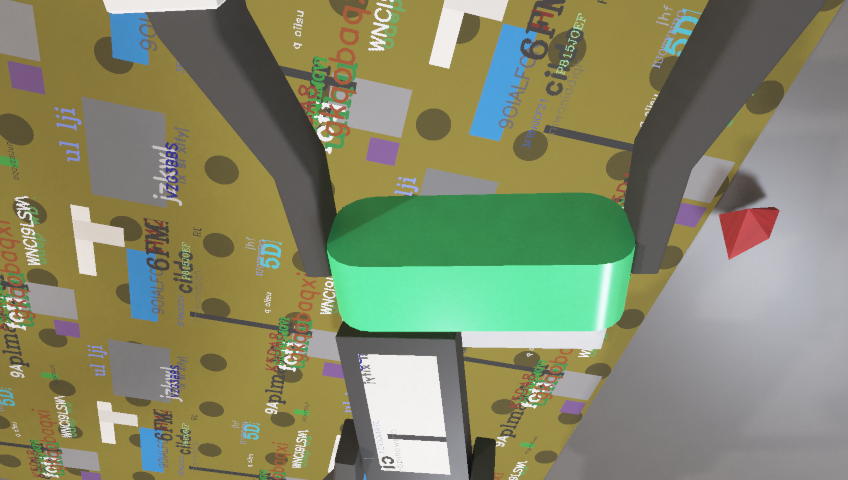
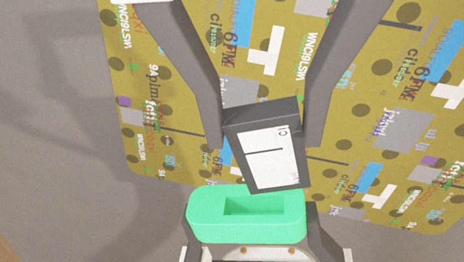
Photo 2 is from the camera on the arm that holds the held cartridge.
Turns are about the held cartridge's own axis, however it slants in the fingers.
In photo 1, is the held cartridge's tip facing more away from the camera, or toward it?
toward
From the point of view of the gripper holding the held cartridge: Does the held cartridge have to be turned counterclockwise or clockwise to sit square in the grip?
clockwise
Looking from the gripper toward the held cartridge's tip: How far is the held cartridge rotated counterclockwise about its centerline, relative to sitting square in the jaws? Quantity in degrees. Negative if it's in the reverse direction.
3
